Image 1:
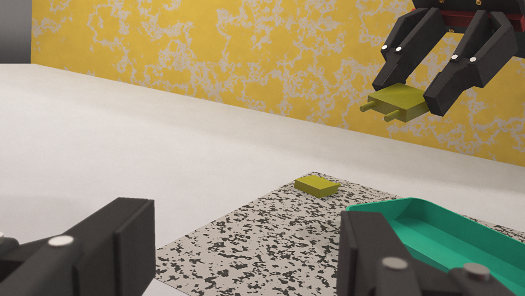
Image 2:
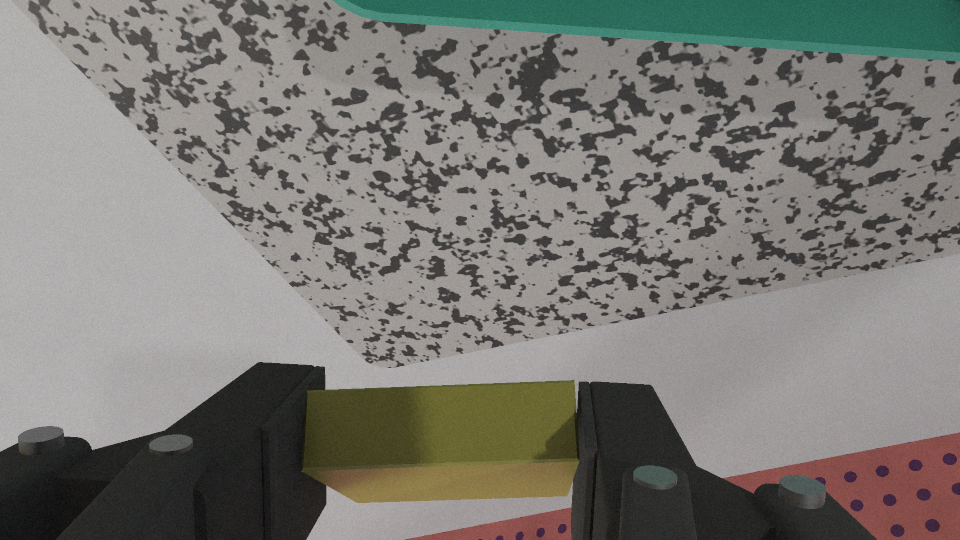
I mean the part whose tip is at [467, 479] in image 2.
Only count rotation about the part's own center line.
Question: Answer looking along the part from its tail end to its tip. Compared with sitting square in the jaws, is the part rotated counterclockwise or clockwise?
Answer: counterclockwise

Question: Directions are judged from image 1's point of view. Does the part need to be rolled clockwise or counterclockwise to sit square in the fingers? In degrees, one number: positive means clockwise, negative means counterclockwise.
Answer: -6
